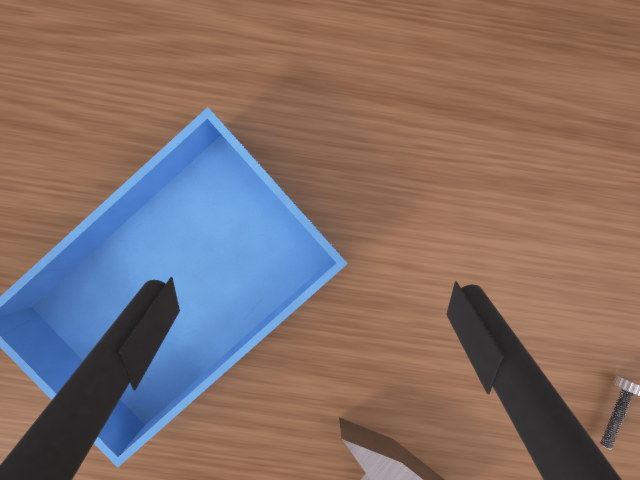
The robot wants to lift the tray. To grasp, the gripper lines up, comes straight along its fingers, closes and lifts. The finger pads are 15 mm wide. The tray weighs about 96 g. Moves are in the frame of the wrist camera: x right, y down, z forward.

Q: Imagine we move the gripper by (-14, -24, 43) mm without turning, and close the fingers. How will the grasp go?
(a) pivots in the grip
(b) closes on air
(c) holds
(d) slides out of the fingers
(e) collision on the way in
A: b

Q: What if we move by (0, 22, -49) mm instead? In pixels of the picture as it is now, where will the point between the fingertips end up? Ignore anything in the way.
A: (310, 440)

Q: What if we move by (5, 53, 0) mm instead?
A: (329, 443)

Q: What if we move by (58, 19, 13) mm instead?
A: (458, 337)

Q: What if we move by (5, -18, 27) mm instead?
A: (325, 245)

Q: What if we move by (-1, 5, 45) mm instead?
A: (313, 290)

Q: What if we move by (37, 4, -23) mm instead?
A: (437, 324)

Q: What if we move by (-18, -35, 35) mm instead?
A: (277, 208)

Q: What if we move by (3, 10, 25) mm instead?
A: (321, 308)
